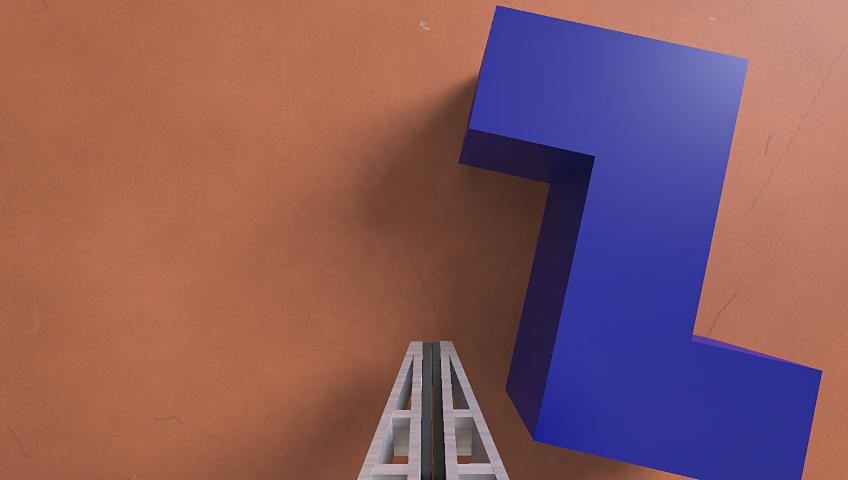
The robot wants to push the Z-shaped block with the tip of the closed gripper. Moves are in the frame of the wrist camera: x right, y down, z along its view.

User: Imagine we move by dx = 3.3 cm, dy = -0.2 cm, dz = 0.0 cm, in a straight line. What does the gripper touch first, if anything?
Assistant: The Z-shaped block

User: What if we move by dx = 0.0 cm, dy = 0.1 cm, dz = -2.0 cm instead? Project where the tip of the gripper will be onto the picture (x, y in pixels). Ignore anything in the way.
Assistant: [433, 384]

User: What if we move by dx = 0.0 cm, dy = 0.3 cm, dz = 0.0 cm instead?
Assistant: [431, 365]

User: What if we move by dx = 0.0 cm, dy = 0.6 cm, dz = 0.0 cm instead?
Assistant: [431, 375]
